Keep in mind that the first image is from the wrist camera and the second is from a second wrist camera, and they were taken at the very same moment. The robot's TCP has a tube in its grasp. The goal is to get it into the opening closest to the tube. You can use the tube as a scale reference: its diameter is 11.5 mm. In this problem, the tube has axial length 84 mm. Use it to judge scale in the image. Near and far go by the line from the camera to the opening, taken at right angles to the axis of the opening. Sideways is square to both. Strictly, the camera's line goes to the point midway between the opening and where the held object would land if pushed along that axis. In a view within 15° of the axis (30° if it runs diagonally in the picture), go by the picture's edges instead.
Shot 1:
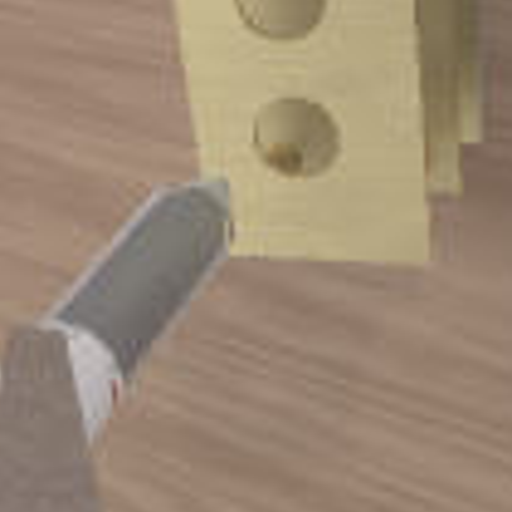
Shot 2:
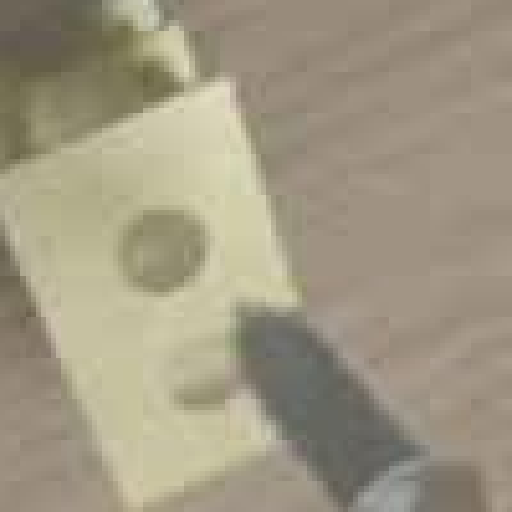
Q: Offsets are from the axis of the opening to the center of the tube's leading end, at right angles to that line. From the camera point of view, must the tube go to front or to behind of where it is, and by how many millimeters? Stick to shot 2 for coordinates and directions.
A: To front, 2.4 mm

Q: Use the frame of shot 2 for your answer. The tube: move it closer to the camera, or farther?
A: Closer

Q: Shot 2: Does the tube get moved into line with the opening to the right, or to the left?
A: left

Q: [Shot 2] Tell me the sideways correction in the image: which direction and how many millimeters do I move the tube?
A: Left, 4.3 mm

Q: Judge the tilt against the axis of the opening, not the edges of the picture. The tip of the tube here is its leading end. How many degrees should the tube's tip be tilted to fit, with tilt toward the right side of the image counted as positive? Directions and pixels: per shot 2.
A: 3°

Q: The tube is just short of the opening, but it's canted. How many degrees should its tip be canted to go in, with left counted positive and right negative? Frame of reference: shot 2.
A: -3°

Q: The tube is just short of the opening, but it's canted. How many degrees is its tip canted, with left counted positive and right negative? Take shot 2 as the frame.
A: +3°
